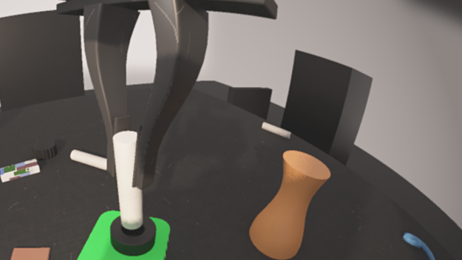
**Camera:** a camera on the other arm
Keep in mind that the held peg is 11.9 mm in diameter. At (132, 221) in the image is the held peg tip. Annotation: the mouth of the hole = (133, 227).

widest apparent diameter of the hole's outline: 22 px
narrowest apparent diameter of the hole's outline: 16 px
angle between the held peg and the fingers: 11°
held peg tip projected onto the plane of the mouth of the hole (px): (131, 231)
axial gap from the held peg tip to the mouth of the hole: 8 mm
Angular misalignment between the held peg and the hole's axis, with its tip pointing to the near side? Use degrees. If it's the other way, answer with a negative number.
-3
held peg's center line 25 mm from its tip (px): (130, 186)
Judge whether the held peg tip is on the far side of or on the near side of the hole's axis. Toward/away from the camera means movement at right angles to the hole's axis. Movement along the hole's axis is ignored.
near side
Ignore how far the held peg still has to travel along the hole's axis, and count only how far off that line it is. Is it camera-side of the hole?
Yes.
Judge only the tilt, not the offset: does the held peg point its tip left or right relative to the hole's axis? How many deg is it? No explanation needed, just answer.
3° right
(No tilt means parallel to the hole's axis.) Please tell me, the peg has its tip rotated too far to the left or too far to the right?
Too far to the right.
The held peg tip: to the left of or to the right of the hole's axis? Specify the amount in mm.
1 mm left
